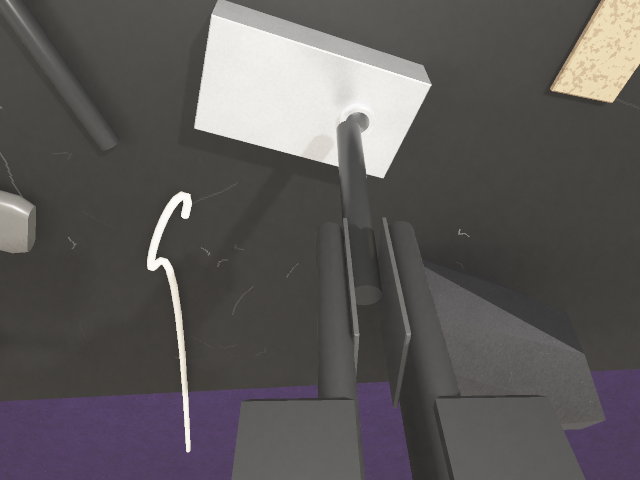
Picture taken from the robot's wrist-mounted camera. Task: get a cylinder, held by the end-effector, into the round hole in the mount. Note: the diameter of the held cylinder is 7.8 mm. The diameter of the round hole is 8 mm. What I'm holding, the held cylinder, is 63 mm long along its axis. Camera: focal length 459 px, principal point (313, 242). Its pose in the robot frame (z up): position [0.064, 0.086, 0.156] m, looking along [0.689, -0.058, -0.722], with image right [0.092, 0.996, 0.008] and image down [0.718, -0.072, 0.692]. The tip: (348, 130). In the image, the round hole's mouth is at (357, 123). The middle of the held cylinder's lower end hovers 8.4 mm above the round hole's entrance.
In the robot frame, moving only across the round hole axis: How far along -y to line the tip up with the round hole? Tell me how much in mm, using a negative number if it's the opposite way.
-3.4
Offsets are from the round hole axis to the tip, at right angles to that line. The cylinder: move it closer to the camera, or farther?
Farther
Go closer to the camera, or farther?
Farther.
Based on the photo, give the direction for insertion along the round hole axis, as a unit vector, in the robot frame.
[0.00, 0.00, -1.00]
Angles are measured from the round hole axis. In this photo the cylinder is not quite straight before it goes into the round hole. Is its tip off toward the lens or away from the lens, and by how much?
Toward the lens, 5°
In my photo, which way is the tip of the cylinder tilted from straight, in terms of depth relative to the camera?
Toward the camera
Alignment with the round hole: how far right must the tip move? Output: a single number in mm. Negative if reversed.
+3.2
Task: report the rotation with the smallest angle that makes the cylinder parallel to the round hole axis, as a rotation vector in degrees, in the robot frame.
[0, -5, 0]
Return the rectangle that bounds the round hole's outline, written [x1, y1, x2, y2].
[345, 112, 369, 133]
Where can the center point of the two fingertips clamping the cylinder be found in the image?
(361, 256)
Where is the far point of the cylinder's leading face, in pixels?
(349, 140)
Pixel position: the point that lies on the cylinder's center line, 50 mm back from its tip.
(360, 250)
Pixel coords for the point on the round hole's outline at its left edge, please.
(345, 125)
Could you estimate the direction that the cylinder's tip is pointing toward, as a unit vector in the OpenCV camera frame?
[-0.01, -0.75, 0.66]
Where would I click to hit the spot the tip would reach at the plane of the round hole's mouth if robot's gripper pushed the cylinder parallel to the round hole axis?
(346, 117)
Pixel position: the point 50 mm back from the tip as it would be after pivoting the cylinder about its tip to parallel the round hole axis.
(361, 238)
